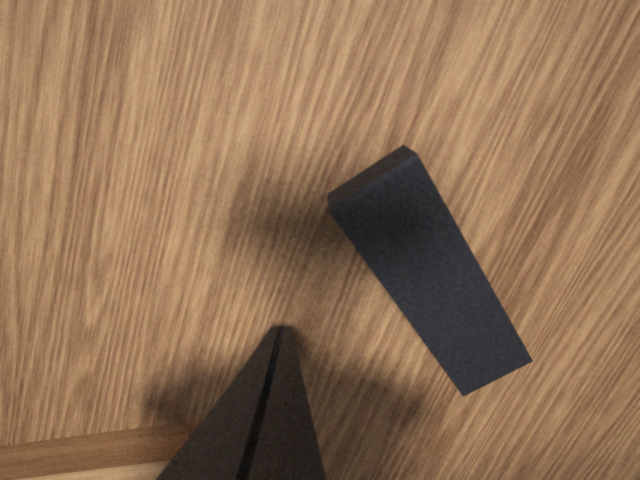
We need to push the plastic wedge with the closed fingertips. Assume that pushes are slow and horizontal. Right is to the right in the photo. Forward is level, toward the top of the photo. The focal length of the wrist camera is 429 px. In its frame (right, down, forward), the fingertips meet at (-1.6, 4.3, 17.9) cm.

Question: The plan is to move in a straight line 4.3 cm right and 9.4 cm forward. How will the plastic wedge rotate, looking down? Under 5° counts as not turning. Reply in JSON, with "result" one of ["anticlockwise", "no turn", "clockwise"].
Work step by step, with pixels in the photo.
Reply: The push goes from (281, 342) to (398, 105).
In the photo, it goes mostly up.
The center of mass is at (422, 261). Projected to the push's height, it's at (420, 257).
The push's line passes left of the center of mass.
Pushing up, left of the center of mass, turns it clockwise.
Answer: {"result": "clockwise"}
